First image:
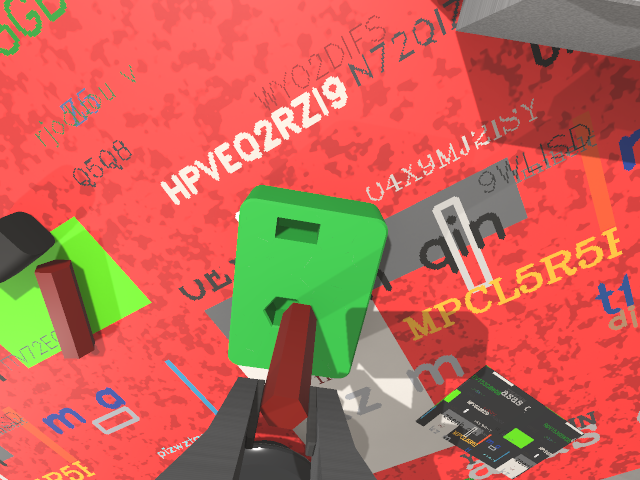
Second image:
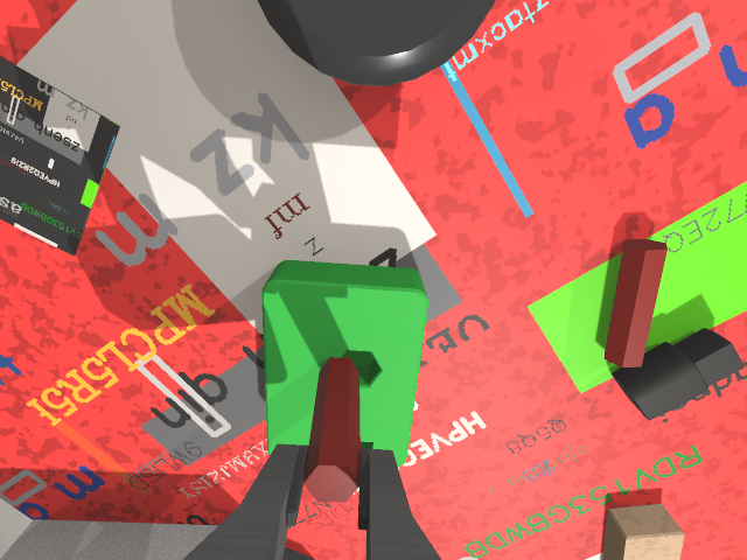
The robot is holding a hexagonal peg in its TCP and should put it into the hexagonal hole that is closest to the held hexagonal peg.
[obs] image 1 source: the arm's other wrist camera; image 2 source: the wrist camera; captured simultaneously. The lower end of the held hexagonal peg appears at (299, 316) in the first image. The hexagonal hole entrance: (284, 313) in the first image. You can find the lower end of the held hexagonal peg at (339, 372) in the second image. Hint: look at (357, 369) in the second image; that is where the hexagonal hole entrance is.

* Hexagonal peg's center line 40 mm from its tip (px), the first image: (286, 391)
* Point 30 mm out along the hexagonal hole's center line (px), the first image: (275, 365)
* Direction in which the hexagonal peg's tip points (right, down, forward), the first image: [0.05, -0.39, 0.92]
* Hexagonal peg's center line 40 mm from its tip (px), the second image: (333, 459)
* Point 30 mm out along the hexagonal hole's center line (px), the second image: (353, 427)
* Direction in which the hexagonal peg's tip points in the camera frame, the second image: [-0.04, -0.38, 0.92]
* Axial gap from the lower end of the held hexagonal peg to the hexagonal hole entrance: 1.4 mm
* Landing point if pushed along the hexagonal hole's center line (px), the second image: (339, 369)
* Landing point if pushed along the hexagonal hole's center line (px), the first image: (300, 314)
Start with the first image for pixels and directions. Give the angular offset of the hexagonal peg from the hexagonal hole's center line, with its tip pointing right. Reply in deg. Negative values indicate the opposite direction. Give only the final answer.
2
